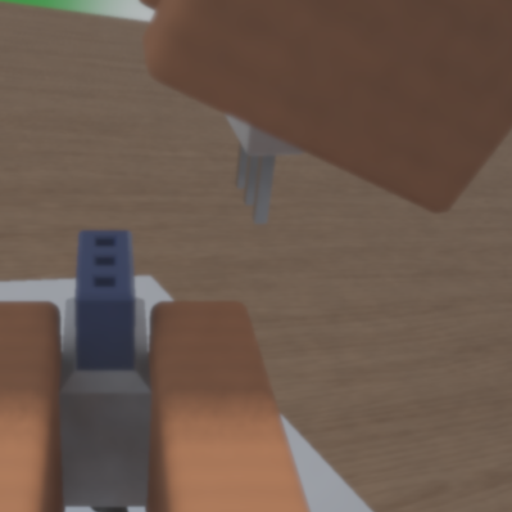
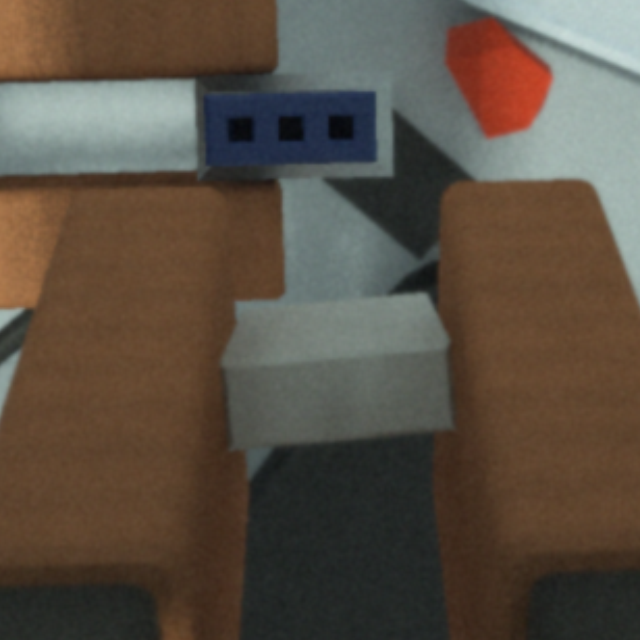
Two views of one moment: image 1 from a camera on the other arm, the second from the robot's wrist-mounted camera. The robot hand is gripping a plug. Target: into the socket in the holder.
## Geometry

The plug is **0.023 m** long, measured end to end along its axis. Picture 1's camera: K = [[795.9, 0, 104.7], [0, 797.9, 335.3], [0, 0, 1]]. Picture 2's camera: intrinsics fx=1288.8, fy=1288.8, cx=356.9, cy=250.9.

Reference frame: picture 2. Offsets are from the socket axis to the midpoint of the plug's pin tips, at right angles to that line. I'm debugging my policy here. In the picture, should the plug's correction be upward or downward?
Upward
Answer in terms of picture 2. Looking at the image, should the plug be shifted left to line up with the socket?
Yes
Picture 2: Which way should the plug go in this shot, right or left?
It should go left.
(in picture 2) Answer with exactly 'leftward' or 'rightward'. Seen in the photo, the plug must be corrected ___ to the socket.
leftward
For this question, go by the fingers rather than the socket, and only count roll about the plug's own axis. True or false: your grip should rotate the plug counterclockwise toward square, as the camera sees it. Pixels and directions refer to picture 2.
False
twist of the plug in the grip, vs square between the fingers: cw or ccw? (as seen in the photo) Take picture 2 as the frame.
ccw
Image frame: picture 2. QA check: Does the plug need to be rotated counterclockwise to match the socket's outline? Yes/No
No
